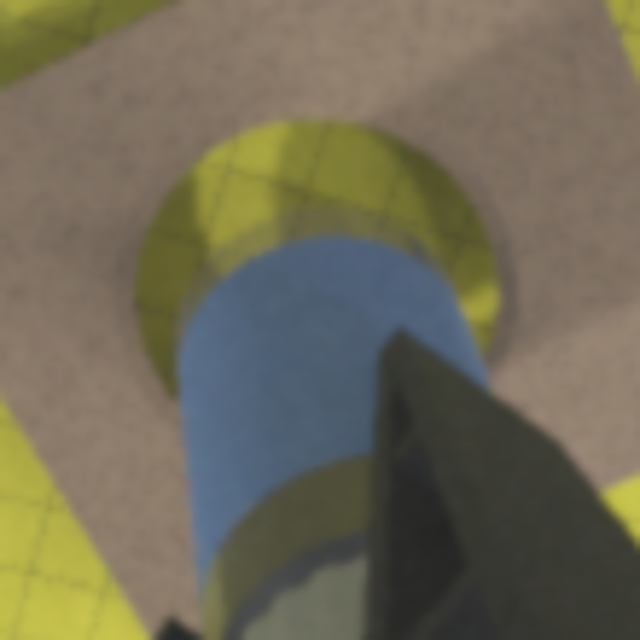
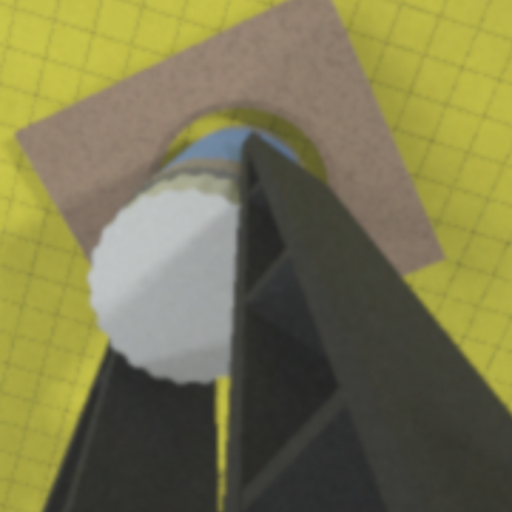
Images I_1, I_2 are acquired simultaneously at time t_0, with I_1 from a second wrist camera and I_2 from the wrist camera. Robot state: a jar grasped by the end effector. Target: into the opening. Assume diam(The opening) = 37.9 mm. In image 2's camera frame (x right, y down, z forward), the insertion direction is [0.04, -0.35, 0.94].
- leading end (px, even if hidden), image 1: (317, 328)
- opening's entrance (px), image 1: (317, 302)
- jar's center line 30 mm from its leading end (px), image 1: (354, 489)
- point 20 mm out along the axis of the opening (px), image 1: (322, 370)
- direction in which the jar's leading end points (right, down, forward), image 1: [-0.12, -0.53, 0.84]
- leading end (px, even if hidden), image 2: (242, 191)
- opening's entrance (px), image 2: (242, 193)
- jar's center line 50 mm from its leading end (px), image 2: (208, 250)
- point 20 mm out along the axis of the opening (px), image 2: (240, 228)
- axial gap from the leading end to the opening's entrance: 3 mm
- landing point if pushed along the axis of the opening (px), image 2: (243, 186)
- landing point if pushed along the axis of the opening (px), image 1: (316, 318)
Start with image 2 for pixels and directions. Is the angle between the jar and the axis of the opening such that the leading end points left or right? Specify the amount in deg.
right, 5°
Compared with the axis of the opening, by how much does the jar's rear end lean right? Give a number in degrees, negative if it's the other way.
-5
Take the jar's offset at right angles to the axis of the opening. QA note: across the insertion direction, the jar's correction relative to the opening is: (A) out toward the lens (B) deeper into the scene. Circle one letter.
B
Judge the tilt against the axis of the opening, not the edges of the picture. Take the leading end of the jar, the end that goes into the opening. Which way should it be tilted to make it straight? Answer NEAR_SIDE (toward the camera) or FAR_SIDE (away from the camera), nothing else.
NEAR_SIDE
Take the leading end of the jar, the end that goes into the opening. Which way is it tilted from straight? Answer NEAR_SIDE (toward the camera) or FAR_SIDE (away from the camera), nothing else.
FAR_SIDE
